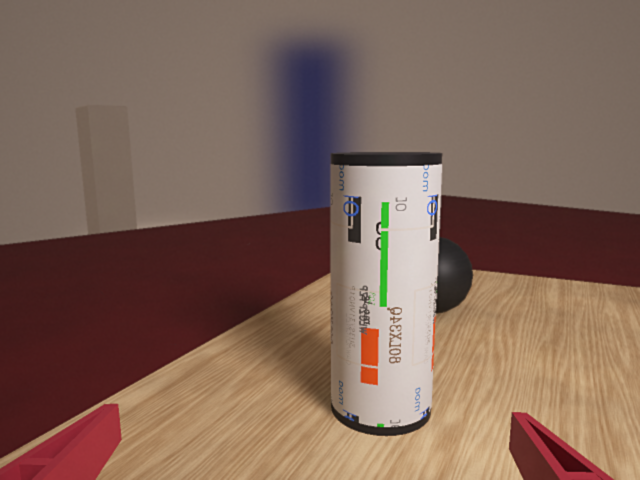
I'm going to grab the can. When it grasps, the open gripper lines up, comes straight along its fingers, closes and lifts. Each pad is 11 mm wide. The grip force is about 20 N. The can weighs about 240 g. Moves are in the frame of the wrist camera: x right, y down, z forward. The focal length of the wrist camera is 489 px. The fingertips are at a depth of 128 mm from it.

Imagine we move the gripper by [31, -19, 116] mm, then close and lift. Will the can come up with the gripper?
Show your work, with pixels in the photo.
Open fingertips: [275, 297] and [480, 299]
Their height above the table: 63 mm
Way in: clear.
The fingers overlap it by 21 mm from their tips.
Width at the pads: 50 mm
Once gripped, the pads press on it about 15° from head-on.
Weight: about 240 g
Center of mass: [382, 286]
The pads can hold that.
Answer: Yes.

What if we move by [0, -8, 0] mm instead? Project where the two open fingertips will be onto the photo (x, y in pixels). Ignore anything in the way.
[120, 392] and [510, 400]
